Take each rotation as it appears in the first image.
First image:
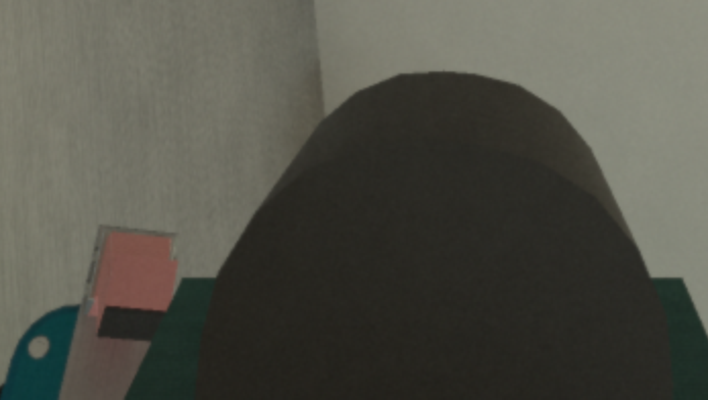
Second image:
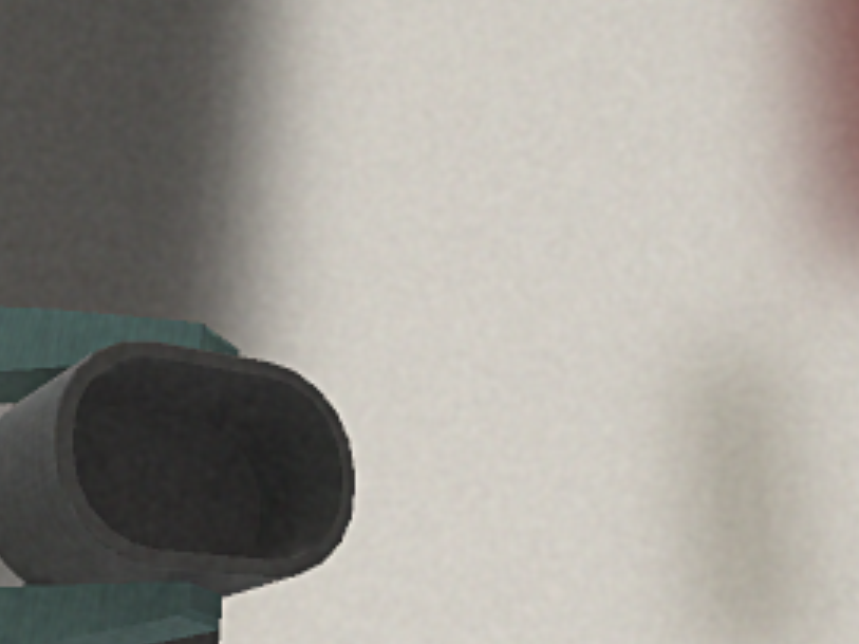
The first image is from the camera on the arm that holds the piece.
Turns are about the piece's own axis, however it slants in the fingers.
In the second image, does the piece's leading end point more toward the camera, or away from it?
Toward
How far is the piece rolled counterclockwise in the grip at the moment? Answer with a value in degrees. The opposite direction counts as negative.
-5
